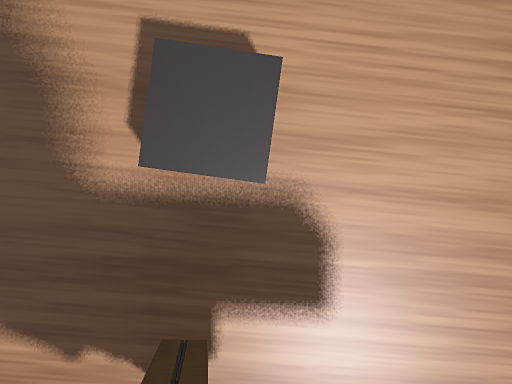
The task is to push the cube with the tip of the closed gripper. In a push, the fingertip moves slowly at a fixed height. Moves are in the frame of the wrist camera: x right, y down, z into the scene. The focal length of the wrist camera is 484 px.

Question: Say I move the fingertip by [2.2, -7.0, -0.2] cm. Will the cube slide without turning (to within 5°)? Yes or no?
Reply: No
